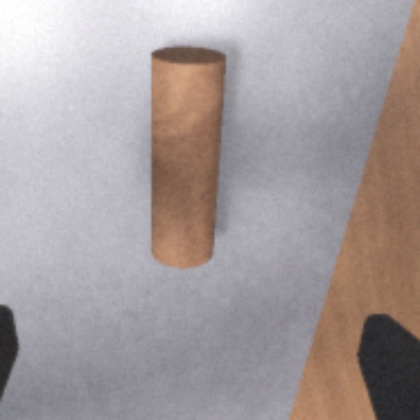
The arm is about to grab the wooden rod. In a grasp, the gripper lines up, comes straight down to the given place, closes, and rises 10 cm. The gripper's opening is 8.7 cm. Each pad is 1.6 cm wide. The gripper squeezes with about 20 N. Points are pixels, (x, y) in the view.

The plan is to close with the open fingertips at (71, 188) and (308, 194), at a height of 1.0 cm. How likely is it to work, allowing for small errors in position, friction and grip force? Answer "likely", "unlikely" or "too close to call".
likely
